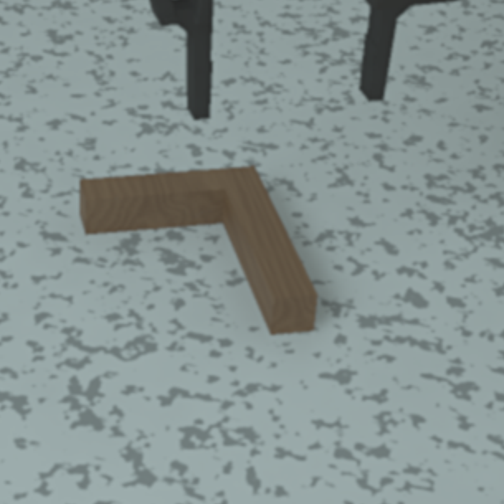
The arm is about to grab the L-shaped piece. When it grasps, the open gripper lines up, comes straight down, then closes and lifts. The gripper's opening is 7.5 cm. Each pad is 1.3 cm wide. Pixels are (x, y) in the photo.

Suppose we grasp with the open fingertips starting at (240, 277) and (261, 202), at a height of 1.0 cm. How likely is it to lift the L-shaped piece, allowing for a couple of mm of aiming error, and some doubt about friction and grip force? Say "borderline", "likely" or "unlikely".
unlikely
